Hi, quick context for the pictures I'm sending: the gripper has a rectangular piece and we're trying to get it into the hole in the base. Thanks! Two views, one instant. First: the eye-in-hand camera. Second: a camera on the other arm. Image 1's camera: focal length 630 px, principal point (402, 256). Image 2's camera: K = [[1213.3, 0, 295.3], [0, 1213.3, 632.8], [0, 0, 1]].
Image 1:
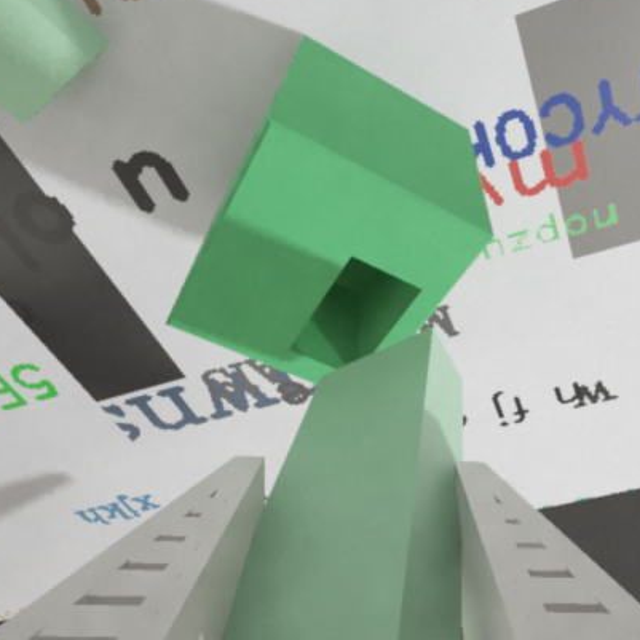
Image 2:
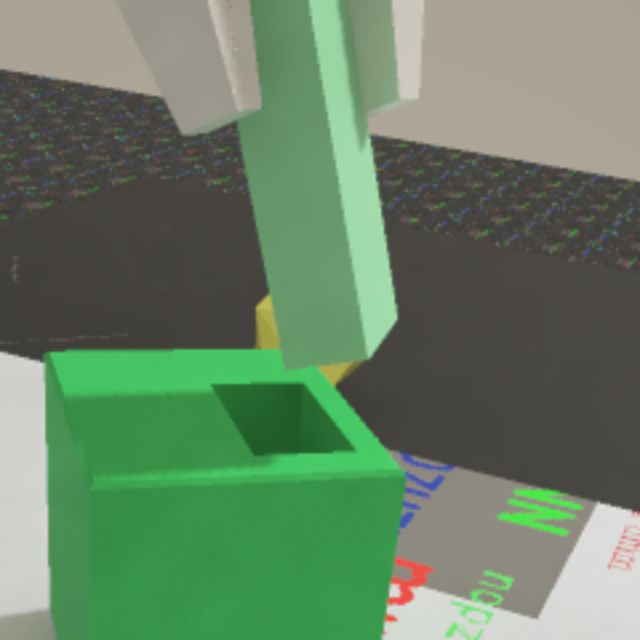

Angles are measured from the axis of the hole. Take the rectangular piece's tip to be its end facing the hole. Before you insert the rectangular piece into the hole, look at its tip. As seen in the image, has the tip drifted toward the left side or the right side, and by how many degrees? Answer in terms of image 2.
The right side, 16 degrees

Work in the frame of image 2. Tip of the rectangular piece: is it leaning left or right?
Right.

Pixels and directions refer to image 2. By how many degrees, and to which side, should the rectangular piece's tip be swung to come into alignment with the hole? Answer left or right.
16 degrees, left

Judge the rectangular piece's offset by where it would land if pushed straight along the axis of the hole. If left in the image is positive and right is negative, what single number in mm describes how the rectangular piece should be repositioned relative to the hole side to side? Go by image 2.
+9 mm

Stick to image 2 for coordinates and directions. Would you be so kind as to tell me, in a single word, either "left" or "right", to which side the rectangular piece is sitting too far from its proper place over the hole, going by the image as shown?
right

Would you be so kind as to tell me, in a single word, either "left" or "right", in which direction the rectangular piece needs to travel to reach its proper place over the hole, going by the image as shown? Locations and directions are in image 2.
left

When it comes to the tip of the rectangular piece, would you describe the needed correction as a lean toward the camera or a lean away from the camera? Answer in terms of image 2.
Away

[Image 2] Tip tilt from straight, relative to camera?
6° toward the camera.

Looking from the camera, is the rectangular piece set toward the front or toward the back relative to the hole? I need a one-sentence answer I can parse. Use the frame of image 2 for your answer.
It is set toward the back.
